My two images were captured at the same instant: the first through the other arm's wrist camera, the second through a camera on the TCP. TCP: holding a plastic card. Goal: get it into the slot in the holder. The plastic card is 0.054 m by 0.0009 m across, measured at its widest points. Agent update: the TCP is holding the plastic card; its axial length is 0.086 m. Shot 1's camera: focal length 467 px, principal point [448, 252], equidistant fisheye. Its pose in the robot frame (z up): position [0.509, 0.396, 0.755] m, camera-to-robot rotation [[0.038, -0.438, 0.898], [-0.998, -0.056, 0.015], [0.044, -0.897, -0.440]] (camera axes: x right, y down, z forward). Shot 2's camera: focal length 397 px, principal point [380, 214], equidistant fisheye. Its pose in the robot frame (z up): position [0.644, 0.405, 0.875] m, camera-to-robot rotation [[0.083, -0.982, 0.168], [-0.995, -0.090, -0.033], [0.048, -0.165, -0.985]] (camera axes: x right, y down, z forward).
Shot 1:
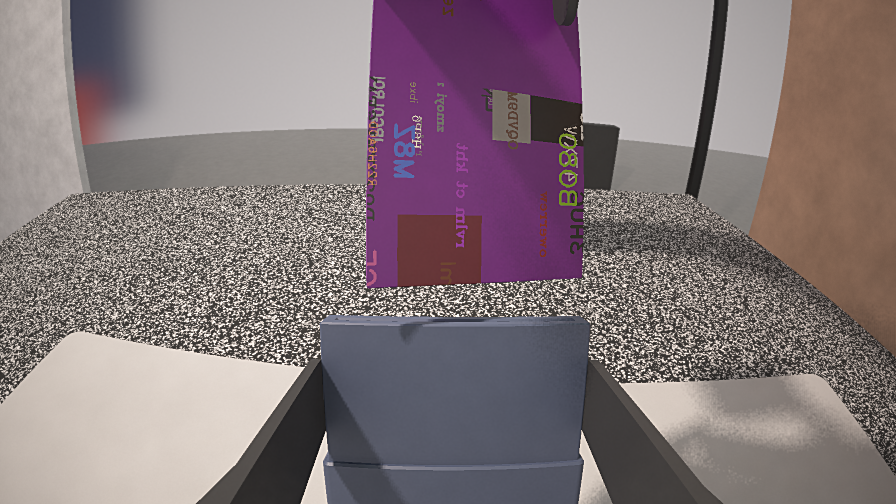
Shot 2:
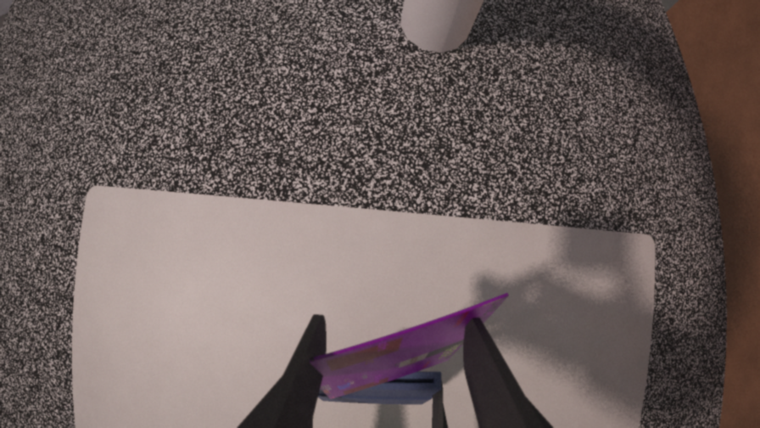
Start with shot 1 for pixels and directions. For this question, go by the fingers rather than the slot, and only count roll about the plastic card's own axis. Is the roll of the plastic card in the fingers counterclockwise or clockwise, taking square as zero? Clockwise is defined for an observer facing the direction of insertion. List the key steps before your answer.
Across its tip, its midline runs from [373, 287] to [576, 278]
Square in the fingers, that would run from [372, 282] to [593, 282]
So it's rolled about 20° counterclockwise
Answer: counterclockwise
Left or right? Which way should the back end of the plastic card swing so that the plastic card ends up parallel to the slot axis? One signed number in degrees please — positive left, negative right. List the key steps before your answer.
Tip at [485, 283]
50 mm back along its center line: [486, 66]
If it were straight, that would be at [486, 66]
The difference has a component of 0.0 px left
At about 4.33 px/mm, that's 0.0 / 4.33 = 0.0 mm
Its back end leans asin(0.0 / 50) = 0° that way
Answer: 0
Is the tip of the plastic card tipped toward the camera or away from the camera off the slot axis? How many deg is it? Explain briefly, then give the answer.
Tip at [485, 283]
50 mm back along its center line: [486, 66]
If it were straight, that would be at [486, 66]
The difference has a component of 0.0 px away from the camera
At about 1.38 px/mm, that's 0.0 / 1.38 = 0.0 mm
Its back end leans asin(0.0 / 50) = 0° that way
Answer: 0 degrees
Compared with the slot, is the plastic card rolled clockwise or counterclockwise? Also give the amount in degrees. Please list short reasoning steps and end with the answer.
Across its tip, its midline runs from [373, 287] to [576, 278]
Matched to the slot, that would run from [372, 282] to [593, 282]
So it's rolled about 20° counterclockwise
Answer: counterclockwise, 20 degrees
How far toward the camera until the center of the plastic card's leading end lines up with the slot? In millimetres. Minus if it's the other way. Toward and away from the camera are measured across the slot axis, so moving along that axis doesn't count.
-0.7
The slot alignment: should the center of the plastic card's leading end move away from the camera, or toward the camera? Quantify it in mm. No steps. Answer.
away, 0.7 mm
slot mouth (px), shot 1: [455, 320]
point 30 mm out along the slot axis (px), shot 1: [456, 189]
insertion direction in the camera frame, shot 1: [-0.01, 1.00, 0.07]
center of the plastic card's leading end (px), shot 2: [389, 380]
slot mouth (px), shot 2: [374, 379]
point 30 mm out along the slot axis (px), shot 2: [375, 369]
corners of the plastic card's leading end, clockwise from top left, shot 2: [333, 396], [443, 360], [444, 361], [333, 398]
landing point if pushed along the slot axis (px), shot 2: [388, 382]
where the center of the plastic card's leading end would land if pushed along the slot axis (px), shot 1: [484, 321]
